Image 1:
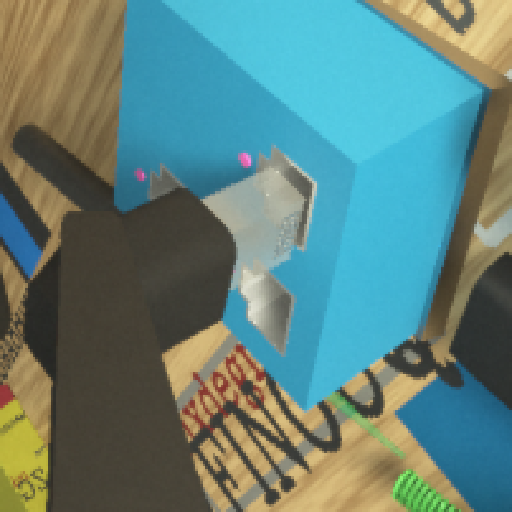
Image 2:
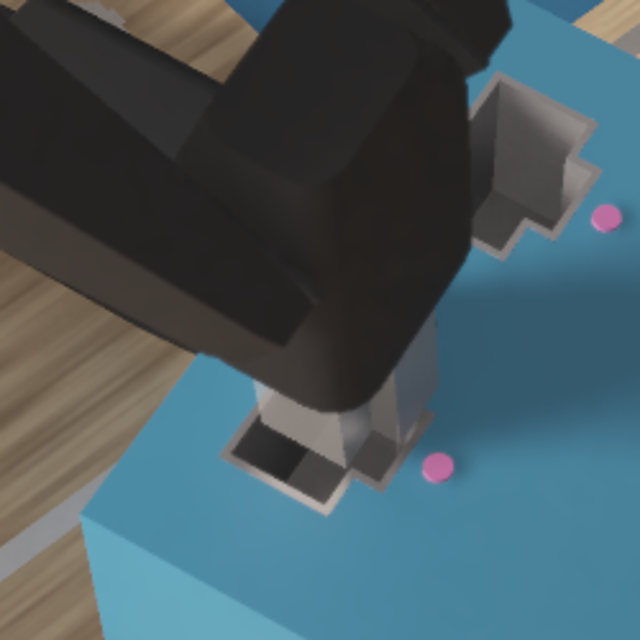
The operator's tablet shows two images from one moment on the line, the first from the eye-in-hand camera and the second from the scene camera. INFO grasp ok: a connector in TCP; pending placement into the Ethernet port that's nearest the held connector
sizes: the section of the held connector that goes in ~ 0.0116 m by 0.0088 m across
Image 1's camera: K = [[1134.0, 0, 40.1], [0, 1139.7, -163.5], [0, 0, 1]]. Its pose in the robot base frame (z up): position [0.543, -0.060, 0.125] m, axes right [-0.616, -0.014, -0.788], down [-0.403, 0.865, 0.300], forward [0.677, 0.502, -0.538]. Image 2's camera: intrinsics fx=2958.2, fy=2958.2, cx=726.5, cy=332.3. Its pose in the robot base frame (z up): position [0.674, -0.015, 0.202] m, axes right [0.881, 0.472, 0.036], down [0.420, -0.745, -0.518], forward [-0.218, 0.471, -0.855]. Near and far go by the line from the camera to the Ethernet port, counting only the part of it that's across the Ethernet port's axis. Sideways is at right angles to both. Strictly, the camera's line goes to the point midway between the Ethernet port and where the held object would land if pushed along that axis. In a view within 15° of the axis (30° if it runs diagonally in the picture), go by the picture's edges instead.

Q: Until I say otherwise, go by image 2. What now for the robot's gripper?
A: Tilt the connector's tail end 2.6 deg right and 4.2 deg away from the camera, pivoting on its tip. Shift the connector 1.6 mm left and 2.0 mm toward the camera. Then guide it straight in.
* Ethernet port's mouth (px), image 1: (288, 198)
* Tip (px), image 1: (281, 212)
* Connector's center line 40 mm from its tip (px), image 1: (46, 332)
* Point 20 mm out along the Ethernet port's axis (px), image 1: (177, 263)
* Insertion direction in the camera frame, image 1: [0.83, -0.27, 0.48]
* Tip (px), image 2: (350, 378)
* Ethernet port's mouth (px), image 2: (327, 409)
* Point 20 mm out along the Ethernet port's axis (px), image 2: (322, 259)
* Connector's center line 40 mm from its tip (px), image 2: (313, 87)
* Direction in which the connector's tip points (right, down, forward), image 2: [-0.06, 0.42, 0.91]
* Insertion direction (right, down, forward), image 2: [-0.10, 0.48, 0.87]
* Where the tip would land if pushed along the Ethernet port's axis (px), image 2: (350, 382)
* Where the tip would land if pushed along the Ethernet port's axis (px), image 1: (285, 210)
